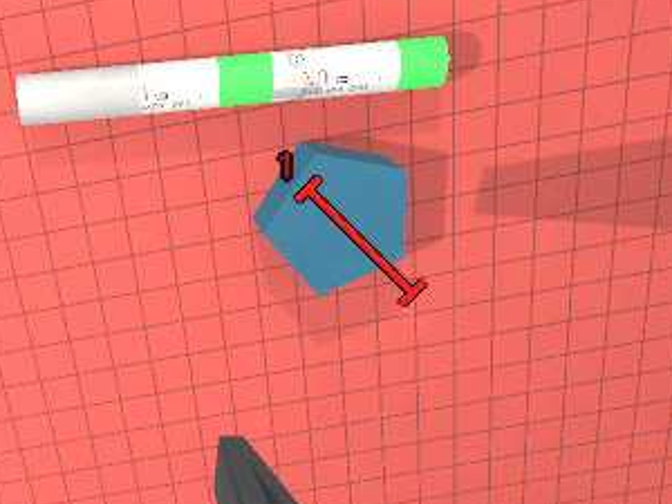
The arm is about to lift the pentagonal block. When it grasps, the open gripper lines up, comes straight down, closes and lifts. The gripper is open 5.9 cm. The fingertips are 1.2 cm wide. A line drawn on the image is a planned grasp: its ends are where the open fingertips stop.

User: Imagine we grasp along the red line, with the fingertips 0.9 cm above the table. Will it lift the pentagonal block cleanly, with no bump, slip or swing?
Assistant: No
